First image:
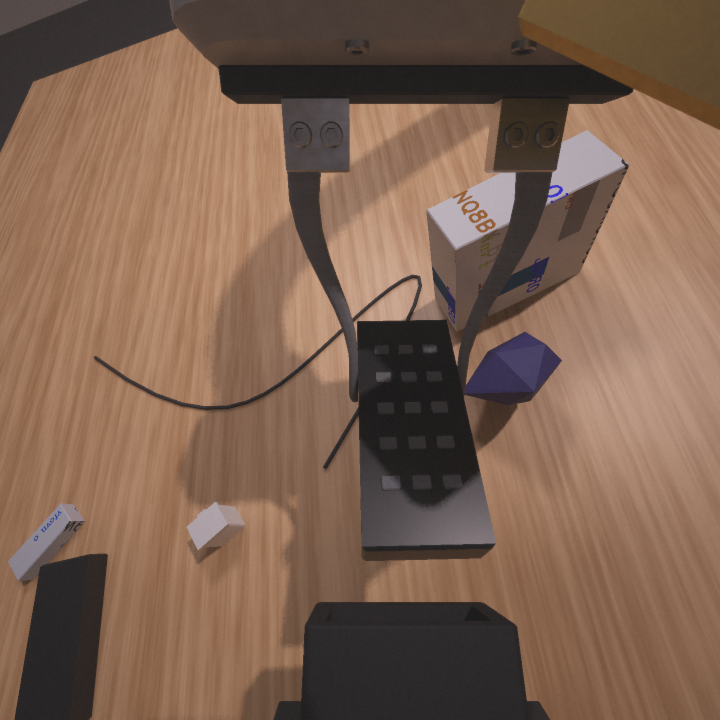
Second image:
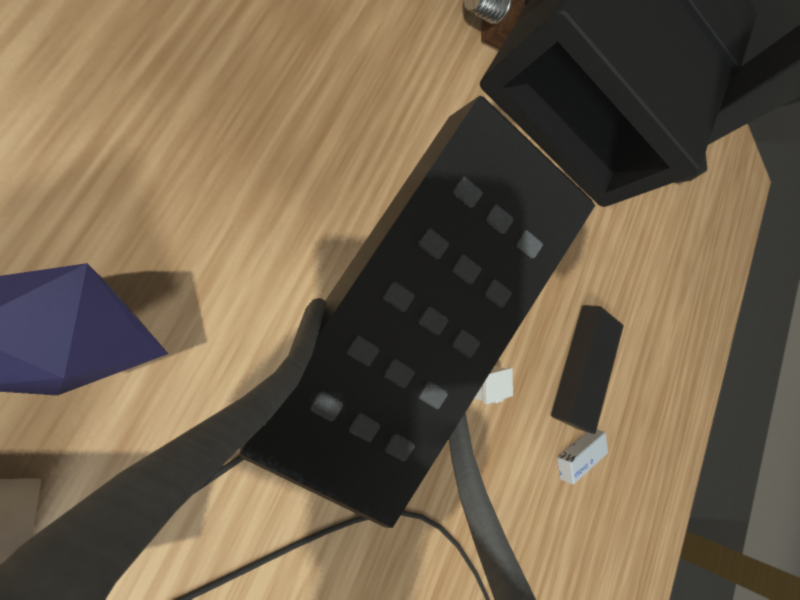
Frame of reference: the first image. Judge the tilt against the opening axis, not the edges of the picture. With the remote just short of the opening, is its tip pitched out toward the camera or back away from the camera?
Out toward the camera
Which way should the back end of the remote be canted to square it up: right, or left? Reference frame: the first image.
It should be canted right.
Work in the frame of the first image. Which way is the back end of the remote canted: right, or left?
It's canted left.
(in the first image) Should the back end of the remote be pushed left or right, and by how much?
Right, 3°
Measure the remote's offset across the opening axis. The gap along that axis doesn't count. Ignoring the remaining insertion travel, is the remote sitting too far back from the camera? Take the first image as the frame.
Yes.
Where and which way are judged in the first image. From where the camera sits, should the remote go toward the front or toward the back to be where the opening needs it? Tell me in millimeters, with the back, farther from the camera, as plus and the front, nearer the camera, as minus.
-7.0 mm
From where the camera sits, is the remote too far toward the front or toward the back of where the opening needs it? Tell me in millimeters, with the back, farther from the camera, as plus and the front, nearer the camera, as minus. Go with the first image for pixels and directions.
+7.0 mm
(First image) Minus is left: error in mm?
5.9 mm
